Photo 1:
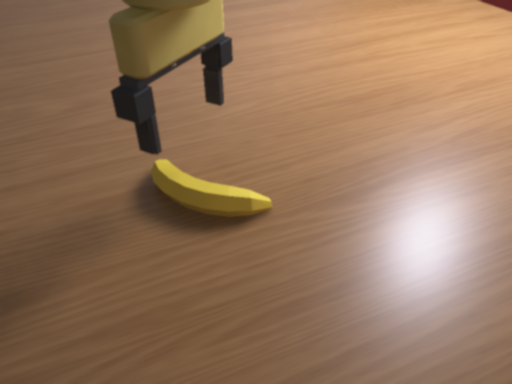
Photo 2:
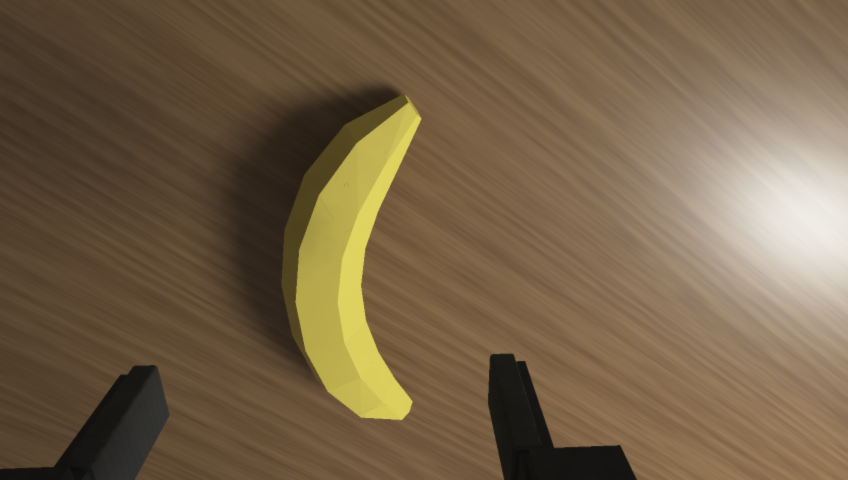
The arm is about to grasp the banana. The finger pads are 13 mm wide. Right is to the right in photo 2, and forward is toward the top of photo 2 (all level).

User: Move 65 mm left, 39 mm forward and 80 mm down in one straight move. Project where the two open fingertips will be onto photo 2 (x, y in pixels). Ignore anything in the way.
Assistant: (37, 147) and (271, 142)

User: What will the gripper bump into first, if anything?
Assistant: The banana

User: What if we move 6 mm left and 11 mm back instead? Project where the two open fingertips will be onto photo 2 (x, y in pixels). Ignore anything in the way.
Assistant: (146, 425) and (461, 414)

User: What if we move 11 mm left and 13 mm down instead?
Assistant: (142, 356) and (441, 347)

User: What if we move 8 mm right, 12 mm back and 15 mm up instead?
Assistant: (186, 475) and (531, 462)
